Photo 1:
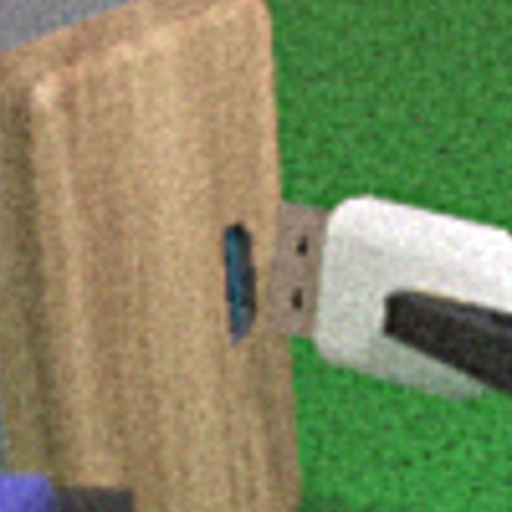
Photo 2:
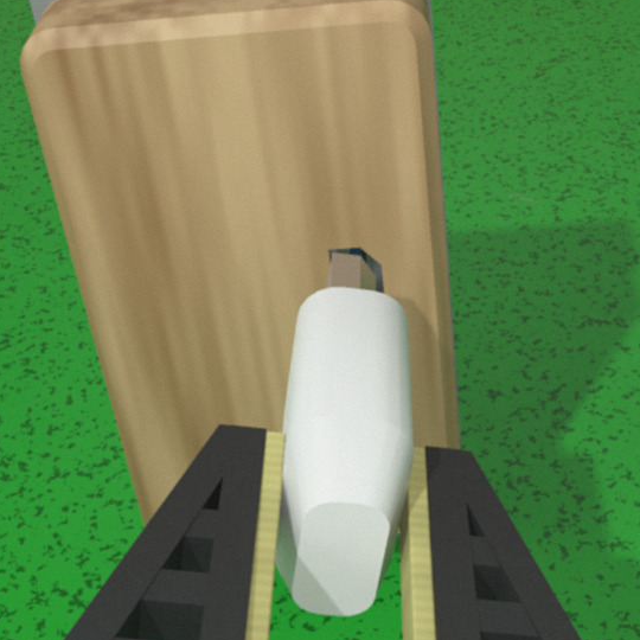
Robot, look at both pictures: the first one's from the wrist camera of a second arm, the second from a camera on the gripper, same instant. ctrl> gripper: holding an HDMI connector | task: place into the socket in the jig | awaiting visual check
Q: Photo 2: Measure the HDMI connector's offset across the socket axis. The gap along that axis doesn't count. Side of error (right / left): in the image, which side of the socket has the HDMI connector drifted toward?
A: Left
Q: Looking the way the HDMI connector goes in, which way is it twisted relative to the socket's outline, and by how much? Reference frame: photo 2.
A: Clockwise, 14°
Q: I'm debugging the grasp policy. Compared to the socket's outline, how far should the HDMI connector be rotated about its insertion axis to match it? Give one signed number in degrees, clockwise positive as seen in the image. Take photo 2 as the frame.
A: -14°
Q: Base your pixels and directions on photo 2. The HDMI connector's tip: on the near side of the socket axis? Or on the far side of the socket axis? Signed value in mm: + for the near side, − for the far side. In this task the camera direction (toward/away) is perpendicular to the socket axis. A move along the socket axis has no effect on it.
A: +4.4
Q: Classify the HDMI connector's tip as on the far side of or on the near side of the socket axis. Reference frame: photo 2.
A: Near side
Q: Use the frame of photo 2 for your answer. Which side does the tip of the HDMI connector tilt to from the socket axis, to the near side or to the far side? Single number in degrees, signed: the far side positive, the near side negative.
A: 0
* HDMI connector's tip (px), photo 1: (283, 262)
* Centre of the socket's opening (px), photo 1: (240, 281)
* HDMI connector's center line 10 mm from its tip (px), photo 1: (353, 281)
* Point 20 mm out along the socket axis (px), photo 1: (377, 320)
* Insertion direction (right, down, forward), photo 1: [-0.87, -0.13, 0.48]
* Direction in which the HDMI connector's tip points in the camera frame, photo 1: [-0.87, -0.13, 0.48]
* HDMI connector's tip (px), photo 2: (346, 313)
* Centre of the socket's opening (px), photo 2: (360, 306)
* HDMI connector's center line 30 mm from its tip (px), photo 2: (340, 529)
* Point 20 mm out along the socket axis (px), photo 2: (359, 428)
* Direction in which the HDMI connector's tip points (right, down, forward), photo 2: [-0.02, -0.56, 0.83]
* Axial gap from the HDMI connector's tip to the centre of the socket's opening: 7.6 mm
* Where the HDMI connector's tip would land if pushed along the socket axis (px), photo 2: (347, 271)
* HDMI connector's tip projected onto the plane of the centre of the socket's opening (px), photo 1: (232, 247)
